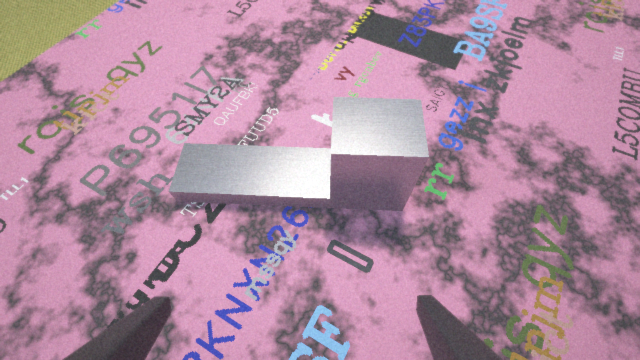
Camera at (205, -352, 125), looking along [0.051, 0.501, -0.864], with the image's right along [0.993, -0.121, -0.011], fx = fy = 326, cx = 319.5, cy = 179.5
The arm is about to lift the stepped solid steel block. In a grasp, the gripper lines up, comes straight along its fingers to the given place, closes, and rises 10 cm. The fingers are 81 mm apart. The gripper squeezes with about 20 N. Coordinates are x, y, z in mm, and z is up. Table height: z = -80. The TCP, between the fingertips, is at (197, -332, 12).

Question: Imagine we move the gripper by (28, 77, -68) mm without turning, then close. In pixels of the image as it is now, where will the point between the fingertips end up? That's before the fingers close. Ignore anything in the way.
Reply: (336, 189)

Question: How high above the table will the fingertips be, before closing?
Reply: 24 mm

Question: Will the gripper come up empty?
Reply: Yes.

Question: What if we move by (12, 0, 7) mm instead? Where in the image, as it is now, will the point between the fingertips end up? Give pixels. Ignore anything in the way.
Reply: (328, 295)

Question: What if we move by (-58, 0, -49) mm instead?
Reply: (173, 339)

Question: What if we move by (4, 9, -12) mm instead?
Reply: (305, 283)

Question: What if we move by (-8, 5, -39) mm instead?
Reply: (282, 309)
